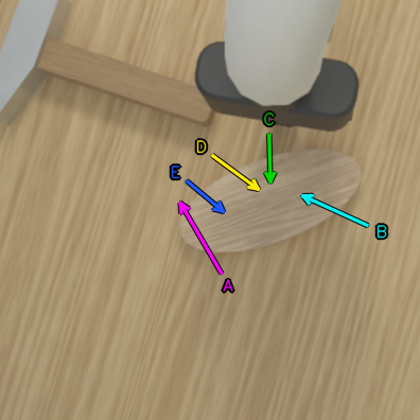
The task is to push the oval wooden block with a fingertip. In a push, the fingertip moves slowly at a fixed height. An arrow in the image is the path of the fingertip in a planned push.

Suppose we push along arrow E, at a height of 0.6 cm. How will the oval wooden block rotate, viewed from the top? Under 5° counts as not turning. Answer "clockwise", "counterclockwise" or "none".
counterclockwise
